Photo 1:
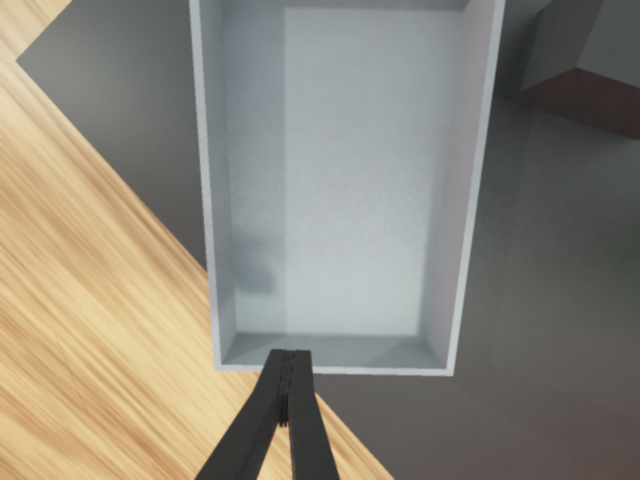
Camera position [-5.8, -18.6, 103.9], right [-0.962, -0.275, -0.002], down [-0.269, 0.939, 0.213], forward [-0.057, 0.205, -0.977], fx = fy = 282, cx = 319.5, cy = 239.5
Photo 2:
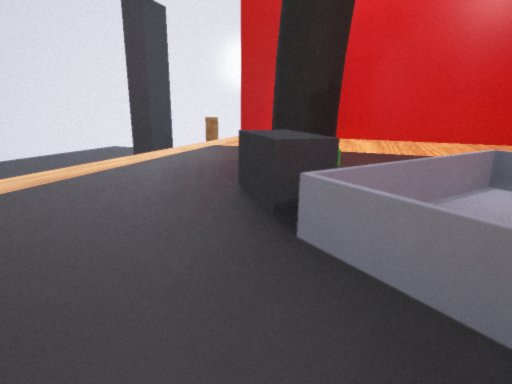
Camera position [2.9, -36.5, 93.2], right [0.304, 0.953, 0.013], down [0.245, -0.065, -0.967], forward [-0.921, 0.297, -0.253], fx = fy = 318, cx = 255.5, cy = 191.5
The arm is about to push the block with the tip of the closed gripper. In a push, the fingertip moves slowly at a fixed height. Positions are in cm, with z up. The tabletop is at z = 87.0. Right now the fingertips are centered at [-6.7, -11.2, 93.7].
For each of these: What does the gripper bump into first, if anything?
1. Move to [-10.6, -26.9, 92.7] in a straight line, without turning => Nothing
